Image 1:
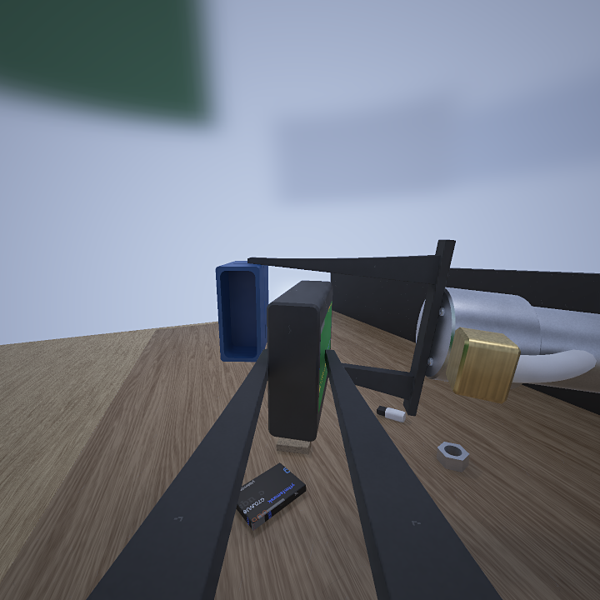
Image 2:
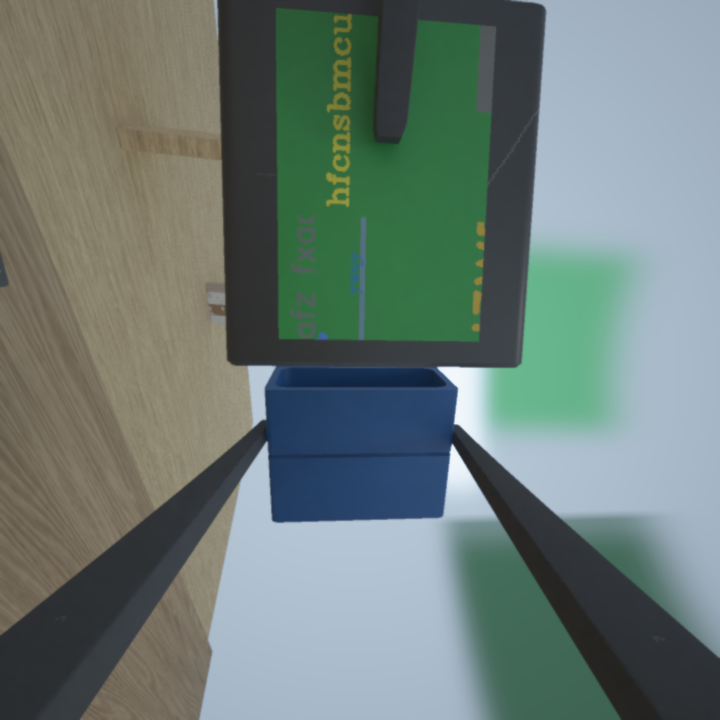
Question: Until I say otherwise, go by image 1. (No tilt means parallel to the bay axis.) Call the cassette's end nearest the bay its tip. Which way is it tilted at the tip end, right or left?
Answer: right
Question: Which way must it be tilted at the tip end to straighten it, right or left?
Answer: left
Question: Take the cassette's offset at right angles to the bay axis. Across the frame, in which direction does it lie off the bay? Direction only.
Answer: right
